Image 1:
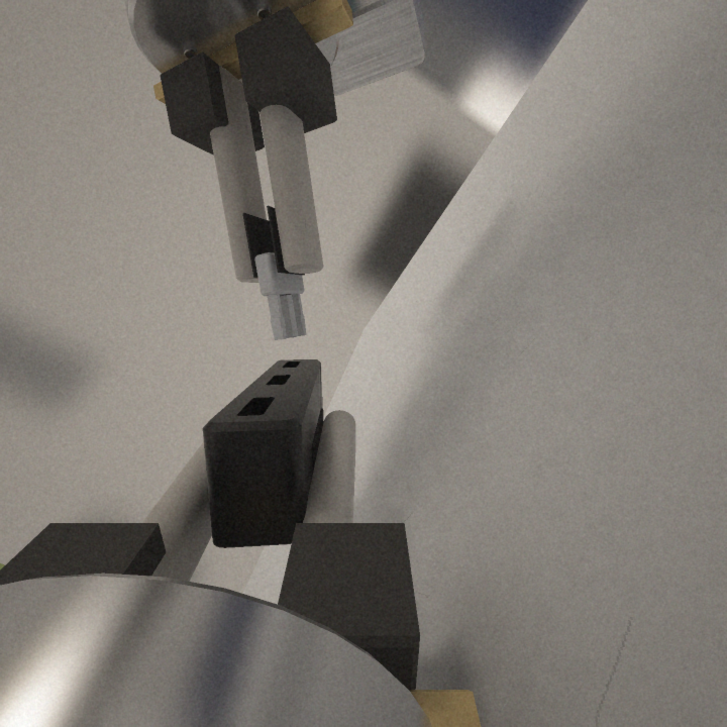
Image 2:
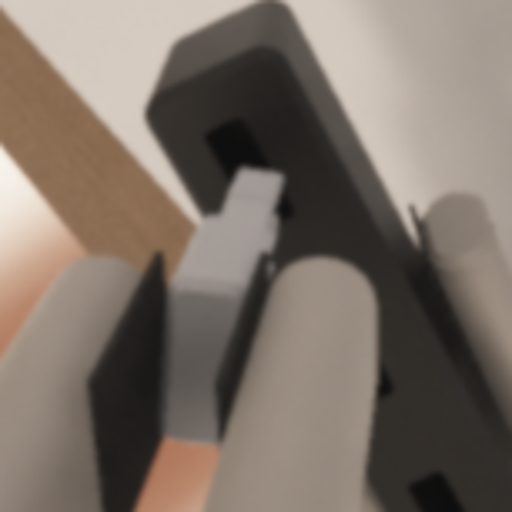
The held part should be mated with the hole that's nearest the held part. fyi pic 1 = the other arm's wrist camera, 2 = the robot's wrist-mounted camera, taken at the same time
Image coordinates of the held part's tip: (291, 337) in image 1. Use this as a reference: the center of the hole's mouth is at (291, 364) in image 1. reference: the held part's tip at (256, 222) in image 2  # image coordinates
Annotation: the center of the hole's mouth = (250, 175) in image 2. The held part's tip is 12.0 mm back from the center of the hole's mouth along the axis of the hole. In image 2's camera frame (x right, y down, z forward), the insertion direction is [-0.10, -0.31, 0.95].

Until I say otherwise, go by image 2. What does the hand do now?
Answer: Tilt the held part's rear end 7 degrees right and 2 degrees closer to the camera, pivoting on its tip. Roll it 33 degrees counterclockwise, as seen from its rear end. Shift the held part 1.7 mm left and 1.5 mm closer to the camera. Then push it straight in.
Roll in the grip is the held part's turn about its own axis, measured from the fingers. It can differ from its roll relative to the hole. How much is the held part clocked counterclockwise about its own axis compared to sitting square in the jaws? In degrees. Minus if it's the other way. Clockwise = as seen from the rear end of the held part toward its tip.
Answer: -8
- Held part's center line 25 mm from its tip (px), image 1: (281, 278)
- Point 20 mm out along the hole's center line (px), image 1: (289, 318)
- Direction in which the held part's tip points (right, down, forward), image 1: [0.13, 0.98, 0.13]
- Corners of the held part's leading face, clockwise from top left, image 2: (240, 168), (282, 174), (272, 273), (231, 268)
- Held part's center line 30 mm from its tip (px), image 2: (209, 346)
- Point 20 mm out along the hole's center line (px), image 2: (241, 237)
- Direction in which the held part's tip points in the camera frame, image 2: [0.03, -0.33, 0.94]
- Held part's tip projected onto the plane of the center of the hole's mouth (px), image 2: (260, 186)
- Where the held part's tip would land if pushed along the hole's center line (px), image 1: (292, 365)
